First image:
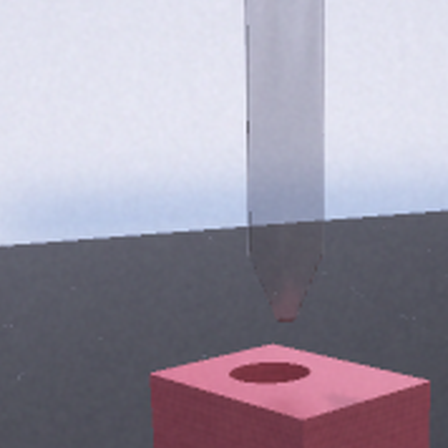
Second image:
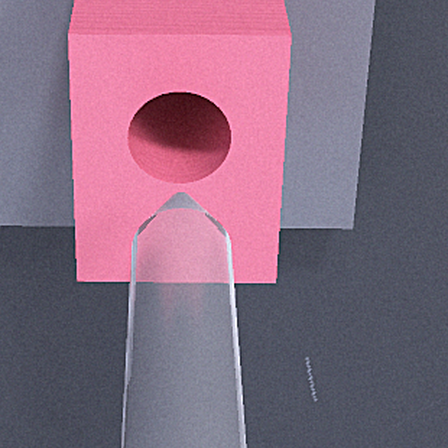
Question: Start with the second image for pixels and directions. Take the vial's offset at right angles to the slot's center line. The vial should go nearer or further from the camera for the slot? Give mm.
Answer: Nearer, 4.5 mm.
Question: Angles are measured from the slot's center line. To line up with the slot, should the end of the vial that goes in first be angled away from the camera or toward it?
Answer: away
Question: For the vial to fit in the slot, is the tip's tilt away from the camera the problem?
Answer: No
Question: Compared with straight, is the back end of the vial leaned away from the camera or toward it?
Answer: Away from the camera
